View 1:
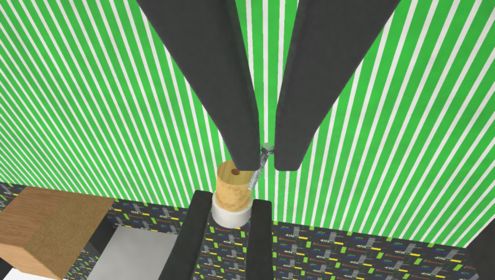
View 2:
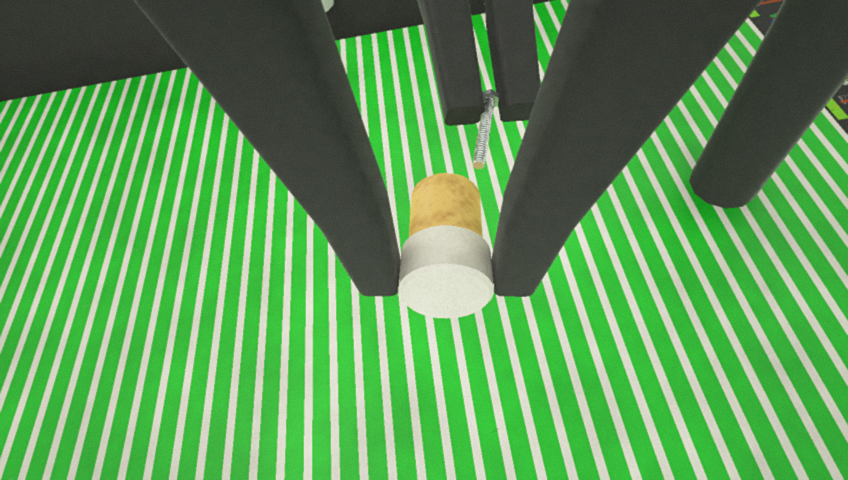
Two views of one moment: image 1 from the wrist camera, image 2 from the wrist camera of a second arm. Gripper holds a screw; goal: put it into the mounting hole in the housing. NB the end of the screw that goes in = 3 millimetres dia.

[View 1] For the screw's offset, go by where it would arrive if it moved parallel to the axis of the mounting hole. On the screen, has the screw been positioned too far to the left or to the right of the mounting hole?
It has been positioned too far to the right.
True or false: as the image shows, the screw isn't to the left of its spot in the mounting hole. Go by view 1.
True
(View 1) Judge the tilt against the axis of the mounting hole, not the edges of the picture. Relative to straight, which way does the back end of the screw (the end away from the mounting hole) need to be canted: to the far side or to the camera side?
Far side
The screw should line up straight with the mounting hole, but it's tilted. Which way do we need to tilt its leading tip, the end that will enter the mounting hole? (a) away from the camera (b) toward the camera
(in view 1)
b
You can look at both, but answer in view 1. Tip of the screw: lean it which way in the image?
Right
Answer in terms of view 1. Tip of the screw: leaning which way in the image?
Left
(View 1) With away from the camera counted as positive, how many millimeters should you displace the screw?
9.9 mm
